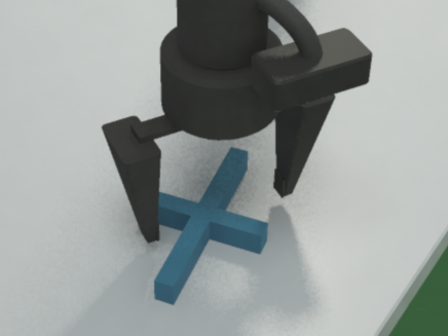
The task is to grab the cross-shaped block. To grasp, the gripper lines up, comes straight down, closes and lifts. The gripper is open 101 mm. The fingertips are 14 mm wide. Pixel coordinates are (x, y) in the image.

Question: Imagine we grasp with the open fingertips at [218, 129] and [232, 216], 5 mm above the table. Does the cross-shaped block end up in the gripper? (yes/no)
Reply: no
